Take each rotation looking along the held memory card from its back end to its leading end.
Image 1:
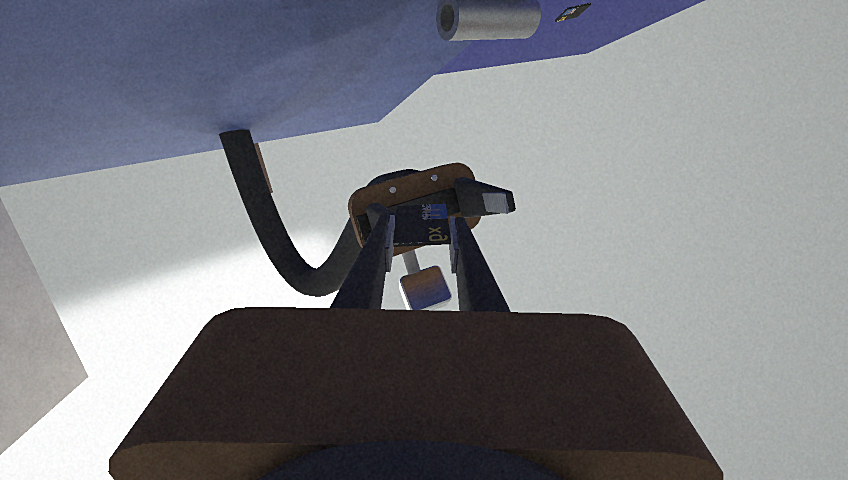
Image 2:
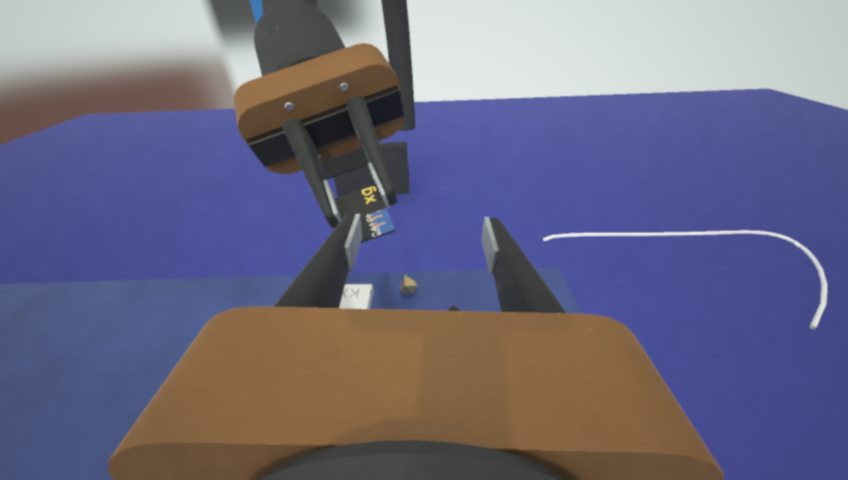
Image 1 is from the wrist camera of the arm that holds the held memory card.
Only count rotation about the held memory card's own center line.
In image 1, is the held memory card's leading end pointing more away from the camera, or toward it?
away

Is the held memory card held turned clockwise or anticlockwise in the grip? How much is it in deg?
anticlockwise, 4 degrees
